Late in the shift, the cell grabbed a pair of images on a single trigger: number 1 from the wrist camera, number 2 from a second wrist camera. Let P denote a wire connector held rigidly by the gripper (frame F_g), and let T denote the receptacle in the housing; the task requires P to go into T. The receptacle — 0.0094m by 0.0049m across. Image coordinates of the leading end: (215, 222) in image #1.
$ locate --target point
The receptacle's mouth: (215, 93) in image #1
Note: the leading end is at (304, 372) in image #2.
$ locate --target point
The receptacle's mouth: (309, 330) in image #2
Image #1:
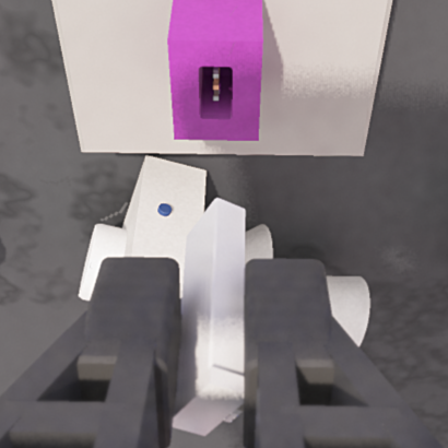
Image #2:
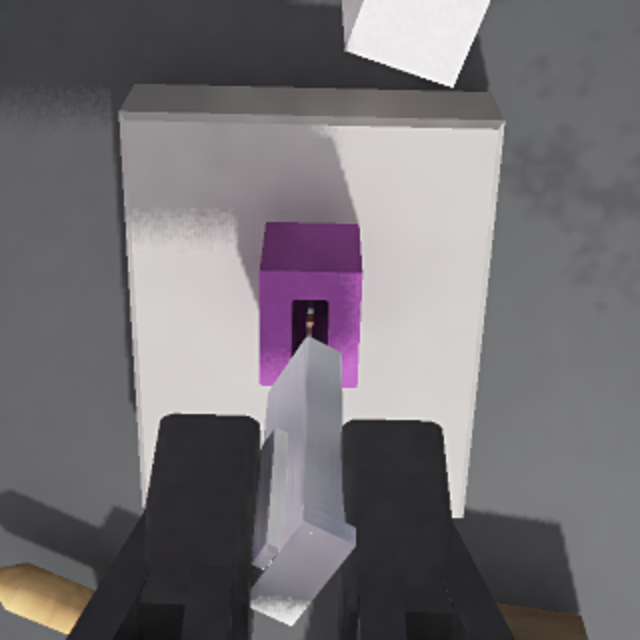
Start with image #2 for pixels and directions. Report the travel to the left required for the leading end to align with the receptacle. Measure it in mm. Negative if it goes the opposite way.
-0.5

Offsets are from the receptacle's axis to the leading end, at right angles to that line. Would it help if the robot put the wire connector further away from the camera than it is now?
Yes

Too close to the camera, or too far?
Too close.

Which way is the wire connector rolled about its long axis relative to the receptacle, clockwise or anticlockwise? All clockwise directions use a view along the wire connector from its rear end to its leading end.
clockwise

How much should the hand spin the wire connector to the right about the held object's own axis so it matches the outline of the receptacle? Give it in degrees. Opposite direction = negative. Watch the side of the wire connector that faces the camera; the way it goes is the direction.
-29

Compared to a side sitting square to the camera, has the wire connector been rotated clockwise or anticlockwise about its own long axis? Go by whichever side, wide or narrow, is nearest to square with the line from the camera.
clockwise

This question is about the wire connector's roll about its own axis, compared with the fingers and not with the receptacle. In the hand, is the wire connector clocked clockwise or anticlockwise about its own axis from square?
clockwise

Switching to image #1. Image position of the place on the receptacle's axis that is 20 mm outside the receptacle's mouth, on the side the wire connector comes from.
(211, 187)

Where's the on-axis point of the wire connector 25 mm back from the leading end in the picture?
(208, 384)

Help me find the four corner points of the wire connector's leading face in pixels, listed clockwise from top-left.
(216, 195), (246, 208), (213, 247), (185, 236)

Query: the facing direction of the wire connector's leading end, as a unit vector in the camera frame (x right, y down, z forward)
[0.02, -0.74, 0.68]

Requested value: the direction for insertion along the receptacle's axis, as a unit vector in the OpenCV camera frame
[0.02, -0.74, 0.68]

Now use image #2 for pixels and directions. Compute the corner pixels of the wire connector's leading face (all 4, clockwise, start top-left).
(307, 334), (343, 352), (301, 410), (266, 393)

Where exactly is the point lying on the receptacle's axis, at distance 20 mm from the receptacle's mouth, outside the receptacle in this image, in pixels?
(306, 429)

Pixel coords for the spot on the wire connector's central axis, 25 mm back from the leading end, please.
(298, 544)

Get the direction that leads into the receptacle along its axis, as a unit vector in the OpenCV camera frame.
[0.02, -0.39, 0.92]

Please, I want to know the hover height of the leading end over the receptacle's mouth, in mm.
19.3 mm

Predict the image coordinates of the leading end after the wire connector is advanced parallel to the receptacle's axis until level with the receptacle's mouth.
(307, 283)

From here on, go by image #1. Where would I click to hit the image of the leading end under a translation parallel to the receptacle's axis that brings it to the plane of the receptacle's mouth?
(218, 131)

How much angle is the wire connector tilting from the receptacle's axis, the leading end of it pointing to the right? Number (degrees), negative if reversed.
0

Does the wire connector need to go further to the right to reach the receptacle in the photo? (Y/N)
N

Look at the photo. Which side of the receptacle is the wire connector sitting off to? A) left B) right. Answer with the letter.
B
